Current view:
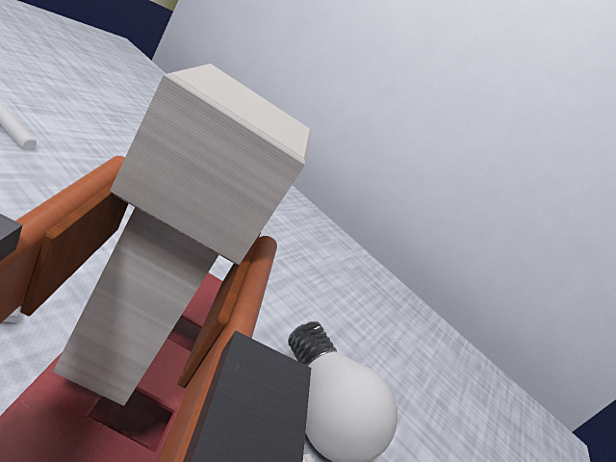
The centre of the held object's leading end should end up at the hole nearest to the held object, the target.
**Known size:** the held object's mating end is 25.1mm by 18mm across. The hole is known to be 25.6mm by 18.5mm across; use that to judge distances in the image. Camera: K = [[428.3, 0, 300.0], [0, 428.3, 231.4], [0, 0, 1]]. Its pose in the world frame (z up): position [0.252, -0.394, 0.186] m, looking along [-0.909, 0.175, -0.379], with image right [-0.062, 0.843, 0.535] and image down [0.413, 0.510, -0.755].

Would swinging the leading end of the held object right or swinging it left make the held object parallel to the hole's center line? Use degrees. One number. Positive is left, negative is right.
0

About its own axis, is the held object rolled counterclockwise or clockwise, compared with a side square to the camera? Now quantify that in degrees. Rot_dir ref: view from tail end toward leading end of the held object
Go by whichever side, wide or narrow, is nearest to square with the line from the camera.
clockwise, 4°

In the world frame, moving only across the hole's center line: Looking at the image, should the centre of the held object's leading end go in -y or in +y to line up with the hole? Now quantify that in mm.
+y, 17.2 mm

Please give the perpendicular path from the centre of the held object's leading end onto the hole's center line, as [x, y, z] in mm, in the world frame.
[1.2, 17.2, 0.0]

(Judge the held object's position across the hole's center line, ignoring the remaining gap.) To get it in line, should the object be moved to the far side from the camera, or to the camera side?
To the camera side, 1.1 mm.

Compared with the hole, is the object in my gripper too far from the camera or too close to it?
It's too far from the camera.

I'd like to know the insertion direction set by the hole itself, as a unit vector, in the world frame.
[0.00, 0.00, -1.00]

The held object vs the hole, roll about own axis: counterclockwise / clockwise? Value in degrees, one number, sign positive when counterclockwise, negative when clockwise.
4

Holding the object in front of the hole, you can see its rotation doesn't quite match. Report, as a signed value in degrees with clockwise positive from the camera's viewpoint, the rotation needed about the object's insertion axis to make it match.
+4 degrees

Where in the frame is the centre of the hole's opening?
[134, 411]

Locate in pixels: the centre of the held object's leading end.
[100, 371]

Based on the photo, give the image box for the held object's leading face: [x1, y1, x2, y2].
[56, 342, 139, 403]

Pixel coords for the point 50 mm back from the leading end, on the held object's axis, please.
[160, 267]

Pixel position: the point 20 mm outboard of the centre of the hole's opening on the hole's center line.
[157, 376]

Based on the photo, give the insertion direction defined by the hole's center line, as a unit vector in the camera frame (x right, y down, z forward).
[-0.54, 0.75, 0.38]

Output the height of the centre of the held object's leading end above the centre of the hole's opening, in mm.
8.9 mm

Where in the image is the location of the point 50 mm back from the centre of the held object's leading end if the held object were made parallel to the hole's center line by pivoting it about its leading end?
[160, 267]

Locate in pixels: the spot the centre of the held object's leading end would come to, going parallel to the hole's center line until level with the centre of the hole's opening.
[91, 387]
